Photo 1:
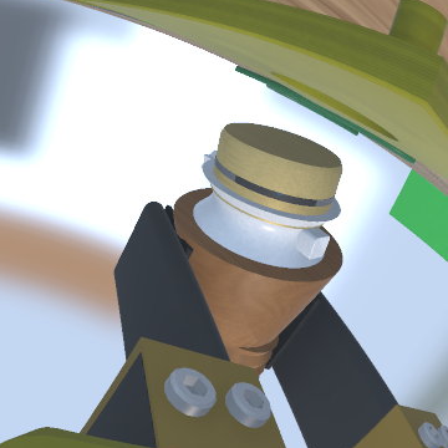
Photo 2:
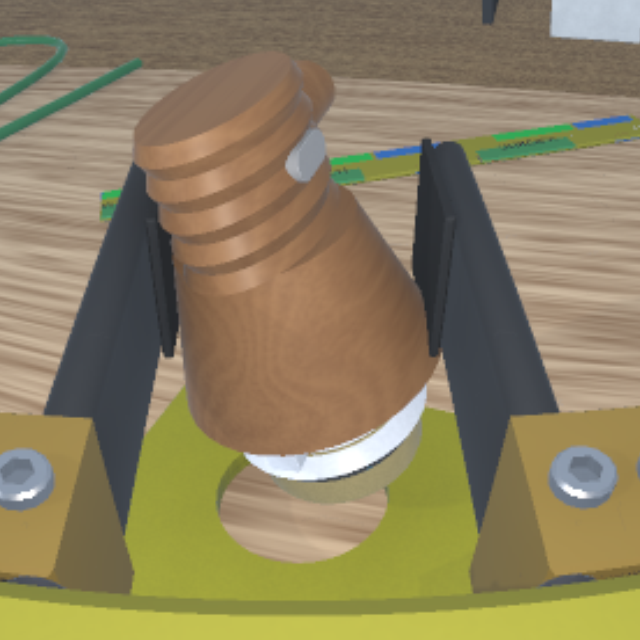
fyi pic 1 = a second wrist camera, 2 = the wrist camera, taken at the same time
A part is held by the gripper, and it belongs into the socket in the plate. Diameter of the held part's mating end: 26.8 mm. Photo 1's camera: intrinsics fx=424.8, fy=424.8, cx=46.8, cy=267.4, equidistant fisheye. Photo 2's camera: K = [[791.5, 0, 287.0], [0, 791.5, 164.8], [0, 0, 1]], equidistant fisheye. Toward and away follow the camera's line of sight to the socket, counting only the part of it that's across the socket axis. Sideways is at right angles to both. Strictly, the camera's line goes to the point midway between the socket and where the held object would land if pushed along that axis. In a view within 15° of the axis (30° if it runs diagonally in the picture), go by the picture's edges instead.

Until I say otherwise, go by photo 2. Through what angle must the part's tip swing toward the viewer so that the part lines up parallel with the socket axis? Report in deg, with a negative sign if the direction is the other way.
-3
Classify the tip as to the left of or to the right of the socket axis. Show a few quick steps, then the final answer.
Tip at [344, 445], socket at [302, 493]
Gap along the axis ≈ 12.2 mm
Pushed straight in, it lands at [346, 490]
Its miss has a component of 44.5 px to the right
Scale that way ≈ 5.66 px/mm
Offset = 44.5 / 5.66 = 7.9 mm
Final answer: right
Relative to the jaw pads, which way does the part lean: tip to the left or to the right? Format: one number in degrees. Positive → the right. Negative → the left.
16
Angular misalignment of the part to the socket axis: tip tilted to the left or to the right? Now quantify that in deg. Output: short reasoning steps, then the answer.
Tip at [344, 445]
50 mm back along its center line: [248, 188]
If it were straight, that would be at [333, 182]
The difference has a component of 84.9 px to the left
At about 7.55 px/mm, that's 84.9 / 7.55 = 11.2 mm
Its rear end leans asin(11.2 / 50) = 13° that way, so its tip points to the right
Final answer: right, 13°
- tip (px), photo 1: [283, 142]
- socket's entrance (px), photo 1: [335, 104]
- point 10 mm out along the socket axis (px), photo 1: [316, 147]
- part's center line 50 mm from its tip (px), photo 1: [225, 328]
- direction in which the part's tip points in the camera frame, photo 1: [0.03, -0.82, -0.57]
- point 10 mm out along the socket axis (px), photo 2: [298, 456]
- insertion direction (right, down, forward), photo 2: [0.07, 0.89, 0.45]
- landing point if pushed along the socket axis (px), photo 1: [306, 88]
